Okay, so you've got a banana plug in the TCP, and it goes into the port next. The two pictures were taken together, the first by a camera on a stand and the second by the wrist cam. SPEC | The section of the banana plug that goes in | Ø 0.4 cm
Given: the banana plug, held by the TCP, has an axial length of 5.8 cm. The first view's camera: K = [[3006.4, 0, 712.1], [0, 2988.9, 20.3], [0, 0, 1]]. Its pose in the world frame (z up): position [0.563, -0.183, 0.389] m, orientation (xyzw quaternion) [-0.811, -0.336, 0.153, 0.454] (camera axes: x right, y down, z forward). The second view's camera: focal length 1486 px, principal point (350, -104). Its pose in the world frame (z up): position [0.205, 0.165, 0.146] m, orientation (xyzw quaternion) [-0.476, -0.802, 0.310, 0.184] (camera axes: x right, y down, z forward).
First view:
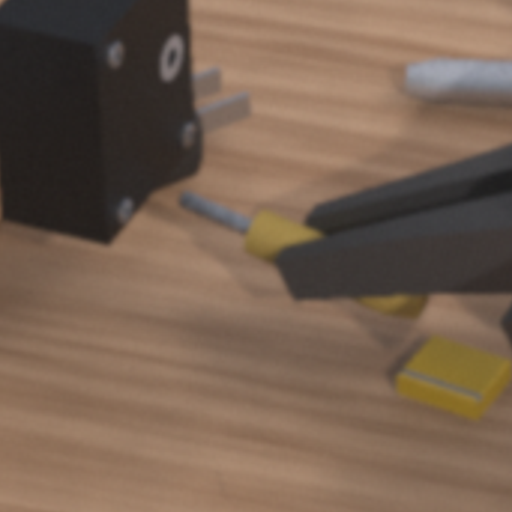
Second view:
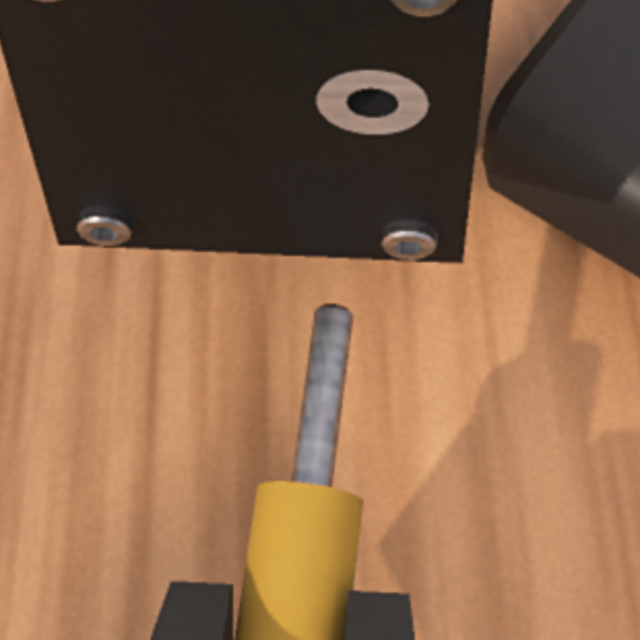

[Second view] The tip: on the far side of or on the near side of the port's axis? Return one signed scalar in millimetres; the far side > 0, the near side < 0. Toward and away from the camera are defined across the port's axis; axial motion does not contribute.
33
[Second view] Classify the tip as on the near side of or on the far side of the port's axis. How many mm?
far side, 33 mm
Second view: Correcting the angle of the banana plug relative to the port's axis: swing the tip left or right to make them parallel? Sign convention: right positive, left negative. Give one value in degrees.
-4
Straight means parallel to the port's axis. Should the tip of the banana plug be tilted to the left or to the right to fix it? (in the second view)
The tip should be tilted to the left.
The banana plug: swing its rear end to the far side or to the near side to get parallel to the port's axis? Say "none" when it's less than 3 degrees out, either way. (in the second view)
near side
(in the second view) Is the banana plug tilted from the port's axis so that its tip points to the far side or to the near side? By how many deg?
near side, 10 degrees
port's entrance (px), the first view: (171, 57)
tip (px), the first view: (181, 198)
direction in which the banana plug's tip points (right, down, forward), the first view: [-0.91, -0.38, 0.19]
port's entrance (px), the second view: (372, 102)
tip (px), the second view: (334, 308)
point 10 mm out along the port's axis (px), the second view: (367, 205)
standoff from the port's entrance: 2 mm
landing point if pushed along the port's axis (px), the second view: (336, 286)
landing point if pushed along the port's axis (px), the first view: (170, 195)
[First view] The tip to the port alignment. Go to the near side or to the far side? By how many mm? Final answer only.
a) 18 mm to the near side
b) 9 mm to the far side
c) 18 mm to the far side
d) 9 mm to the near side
a
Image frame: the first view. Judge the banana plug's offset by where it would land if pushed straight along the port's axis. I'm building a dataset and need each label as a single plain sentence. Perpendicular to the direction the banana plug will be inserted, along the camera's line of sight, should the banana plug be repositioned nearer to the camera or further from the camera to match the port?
It should be repositioned nearer to the camera.
